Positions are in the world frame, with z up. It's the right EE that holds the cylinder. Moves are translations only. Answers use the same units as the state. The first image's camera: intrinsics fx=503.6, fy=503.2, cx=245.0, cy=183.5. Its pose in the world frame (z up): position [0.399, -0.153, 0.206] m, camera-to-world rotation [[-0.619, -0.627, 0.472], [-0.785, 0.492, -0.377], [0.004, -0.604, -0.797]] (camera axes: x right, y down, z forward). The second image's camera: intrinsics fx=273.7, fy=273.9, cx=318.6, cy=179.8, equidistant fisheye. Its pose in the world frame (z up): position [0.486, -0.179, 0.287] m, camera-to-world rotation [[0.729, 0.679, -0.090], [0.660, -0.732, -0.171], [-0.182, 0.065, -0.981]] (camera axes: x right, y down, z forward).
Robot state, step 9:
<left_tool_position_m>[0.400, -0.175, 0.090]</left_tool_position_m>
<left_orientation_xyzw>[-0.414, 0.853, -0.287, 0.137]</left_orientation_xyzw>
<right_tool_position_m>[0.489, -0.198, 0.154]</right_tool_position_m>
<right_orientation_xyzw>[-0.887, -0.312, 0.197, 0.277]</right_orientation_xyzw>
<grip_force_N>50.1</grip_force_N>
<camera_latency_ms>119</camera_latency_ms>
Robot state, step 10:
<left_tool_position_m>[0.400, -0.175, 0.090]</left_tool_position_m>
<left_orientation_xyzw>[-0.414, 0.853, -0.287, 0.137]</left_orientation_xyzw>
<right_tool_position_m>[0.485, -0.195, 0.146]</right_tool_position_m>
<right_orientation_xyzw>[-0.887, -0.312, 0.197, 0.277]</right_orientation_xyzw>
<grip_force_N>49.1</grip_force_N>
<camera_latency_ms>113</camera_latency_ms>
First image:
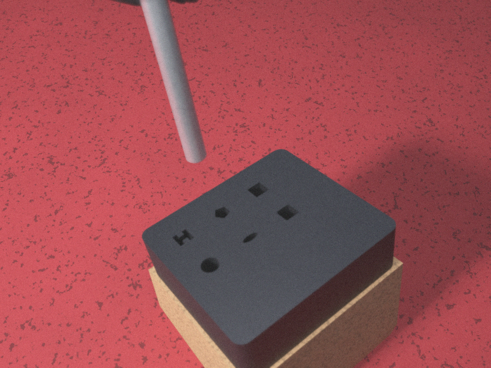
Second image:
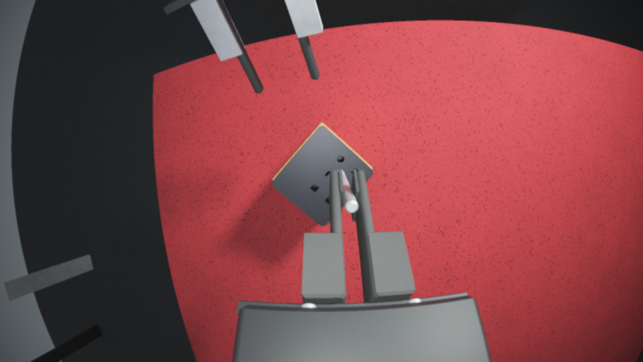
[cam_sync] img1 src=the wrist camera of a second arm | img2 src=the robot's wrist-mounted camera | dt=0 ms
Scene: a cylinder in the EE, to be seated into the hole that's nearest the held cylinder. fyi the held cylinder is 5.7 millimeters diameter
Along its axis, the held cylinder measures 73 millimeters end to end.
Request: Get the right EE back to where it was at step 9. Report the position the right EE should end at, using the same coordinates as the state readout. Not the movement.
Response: [0.489, -0.198, 0.154]

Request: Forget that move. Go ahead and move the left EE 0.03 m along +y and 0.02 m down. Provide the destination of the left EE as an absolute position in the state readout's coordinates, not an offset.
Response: [0.400, -0.145, 0.070]
